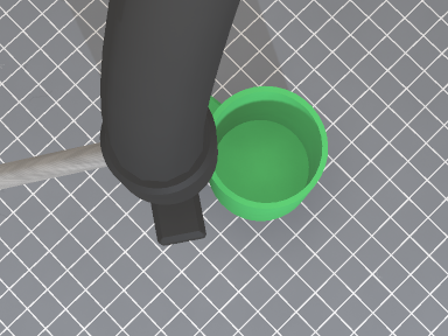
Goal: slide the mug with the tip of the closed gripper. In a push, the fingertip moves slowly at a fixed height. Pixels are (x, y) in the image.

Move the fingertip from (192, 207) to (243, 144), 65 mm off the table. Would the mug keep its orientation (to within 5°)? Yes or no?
No

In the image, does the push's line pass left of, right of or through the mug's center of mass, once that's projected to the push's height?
Left of it

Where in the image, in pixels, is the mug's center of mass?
(255, 153)

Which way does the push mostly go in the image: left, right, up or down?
up
